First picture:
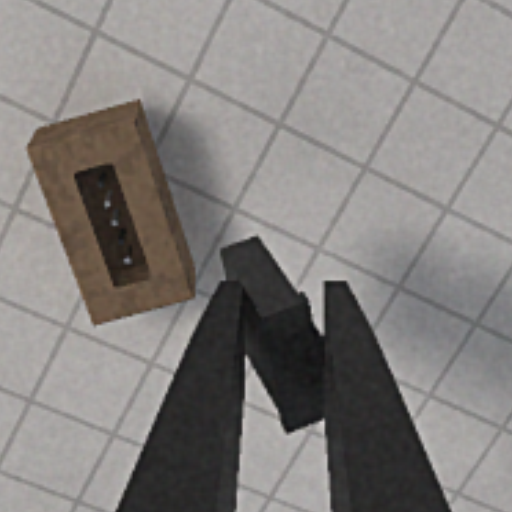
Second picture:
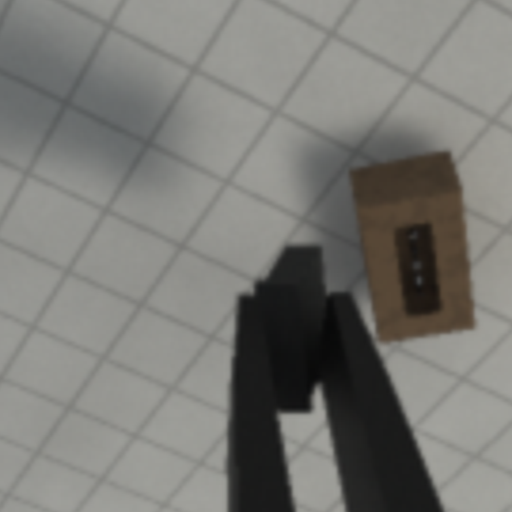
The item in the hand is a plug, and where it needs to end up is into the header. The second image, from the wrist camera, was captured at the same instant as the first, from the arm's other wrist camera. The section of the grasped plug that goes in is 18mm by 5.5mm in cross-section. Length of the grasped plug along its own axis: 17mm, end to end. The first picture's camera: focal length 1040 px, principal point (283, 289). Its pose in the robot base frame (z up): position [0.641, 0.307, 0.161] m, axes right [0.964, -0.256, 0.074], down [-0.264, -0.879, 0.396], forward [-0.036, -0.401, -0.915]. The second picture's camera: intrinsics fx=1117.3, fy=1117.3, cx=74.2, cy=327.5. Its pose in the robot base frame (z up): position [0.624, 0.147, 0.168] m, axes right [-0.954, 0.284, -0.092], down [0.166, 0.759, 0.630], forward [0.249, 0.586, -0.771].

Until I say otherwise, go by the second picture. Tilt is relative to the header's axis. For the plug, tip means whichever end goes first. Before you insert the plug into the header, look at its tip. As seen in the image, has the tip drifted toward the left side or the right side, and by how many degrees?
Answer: The right side, 13 degrees
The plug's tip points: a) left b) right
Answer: b
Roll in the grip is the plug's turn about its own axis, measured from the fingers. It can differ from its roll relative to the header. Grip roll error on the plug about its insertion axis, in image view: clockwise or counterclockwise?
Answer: counterclockwise
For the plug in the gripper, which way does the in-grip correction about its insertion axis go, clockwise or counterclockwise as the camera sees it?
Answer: clockwise
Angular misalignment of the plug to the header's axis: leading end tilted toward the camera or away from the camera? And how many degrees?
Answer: away, 16 degrees
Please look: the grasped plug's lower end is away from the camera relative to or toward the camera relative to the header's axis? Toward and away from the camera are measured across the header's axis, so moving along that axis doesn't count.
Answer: toward
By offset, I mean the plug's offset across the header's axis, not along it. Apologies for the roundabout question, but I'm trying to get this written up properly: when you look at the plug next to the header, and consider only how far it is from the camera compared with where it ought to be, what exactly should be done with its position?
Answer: Move it farther from the camera
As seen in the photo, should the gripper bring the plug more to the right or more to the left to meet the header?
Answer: It should bring it more to the right.
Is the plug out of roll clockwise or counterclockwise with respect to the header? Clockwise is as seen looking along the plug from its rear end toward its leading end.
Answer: clockwise
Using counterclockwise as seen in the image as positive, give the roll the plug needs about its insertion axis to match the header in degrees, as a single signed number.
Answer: 3
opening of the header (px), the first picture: (113, 227)
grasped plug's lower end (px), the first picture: (250, 294)
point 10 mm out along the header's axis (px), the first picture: (107, 252)
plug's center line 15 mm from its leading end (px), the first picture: (292, 361)
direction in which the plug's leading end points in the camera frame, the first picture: [-0.36, -0.54, 0.76]
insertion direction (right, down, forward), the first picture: [-0.07, -0.40, 0.92]
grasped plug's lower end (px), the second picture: (308, 300)
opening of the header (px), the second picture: (418, 271)
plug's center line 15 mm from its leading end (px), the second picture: (285, 344)
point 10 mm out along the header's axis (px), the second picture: (427, 310)
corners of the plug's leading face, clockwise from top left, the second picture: (284, 244), (321, 243), (332, 354), (296, 354)
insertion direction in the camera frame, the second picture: [0.09, -0.63, 0.77]
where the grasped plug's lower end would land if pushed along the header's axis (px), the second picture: (302, 244)
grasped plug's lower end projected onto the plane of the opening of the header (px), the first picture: (245, 254)
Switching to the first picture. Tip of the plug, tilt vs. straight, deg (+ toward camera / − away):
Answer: 10°
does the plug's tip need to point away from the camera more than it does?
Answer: yes
